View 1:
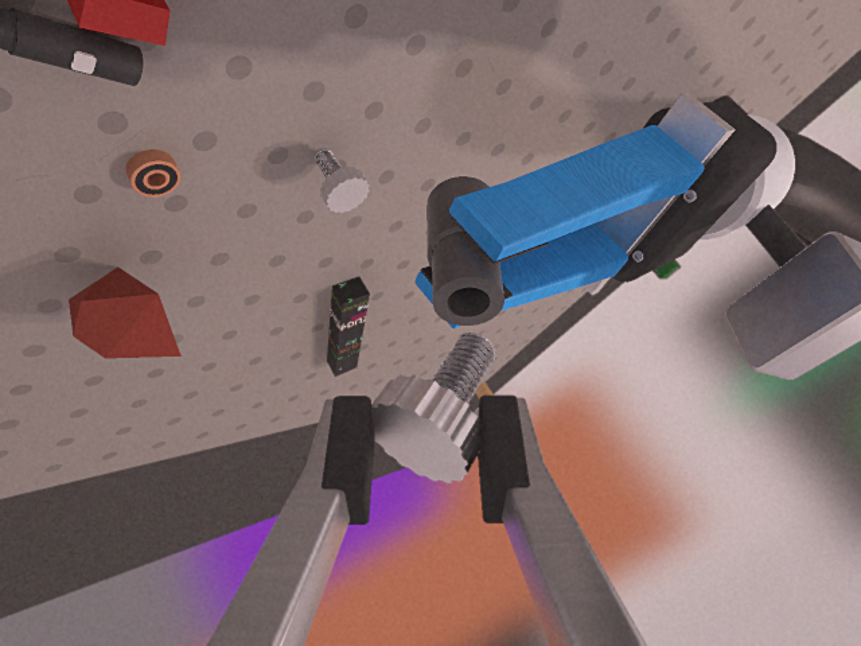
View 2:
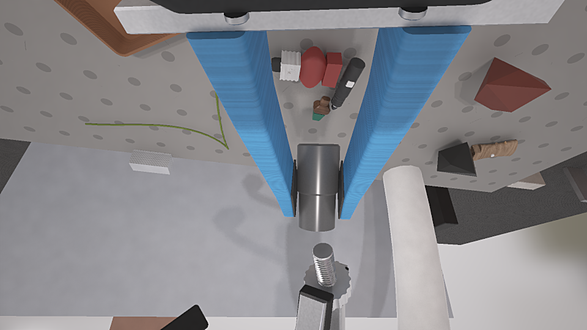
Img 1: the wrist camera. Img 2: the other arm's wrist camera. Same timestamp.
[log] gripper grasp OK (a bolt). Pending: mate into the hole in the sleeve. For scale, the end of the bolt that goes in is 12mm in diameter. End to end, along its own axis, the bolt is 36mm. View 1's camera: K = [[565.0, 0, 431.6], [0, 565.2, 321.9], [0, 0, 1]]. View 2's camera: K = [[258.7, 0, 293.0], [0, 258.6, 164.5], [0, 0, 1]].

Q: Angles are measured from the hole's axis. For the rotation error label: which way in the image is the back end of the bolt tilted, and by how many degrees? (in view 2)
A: Right, 7°
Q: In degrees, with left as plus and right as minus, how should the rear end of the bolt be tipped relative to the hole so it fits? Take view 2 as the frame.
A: +7°
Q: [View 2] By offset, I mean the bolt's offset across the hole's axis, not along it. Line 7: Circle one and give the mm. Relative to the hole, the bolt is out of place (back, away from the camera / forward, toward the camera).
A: Forward, toward the camera, 4 mm
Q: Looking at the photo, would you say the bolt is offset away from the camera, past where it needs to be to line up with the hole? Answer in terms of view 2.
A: No
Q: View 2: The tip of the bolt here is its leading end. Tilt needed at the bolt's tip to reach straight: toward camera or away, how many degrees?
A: Away, 29°
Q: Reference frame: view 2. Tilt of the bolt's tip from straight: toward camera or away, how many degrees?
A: Toward, 29°
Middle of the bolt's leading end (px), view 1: [477, 347]
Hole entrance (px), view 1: [468, 302]
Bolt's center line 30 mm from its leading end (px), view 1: [426, 427]
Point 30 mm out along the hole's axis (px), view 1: [474, 388]
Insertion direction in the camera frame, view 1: [-0.01, -0.76, 0.65]
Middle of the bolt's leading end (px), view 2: [322, 250]
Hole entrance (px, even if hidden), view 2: [316, 225]
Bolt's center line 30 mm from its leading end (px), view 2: [327, 282]
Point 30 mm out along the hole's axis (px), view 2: [315, 276]
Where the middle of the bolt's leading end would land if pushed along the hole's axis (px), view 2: [323, 227]
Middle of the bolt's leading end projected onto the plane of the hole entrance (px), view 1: [475, 313]
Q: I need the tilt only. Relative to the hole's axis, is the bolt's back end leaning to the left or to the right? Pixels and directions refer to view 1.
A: Left
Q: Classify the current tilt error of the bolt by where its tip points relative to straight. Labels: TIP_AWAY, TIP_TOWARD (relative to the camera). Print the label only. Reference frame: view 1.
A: TIP_AWAY
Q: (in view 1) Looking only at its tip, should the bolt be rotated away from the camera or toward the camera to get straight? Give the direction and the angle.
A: Toward the camera, 6°
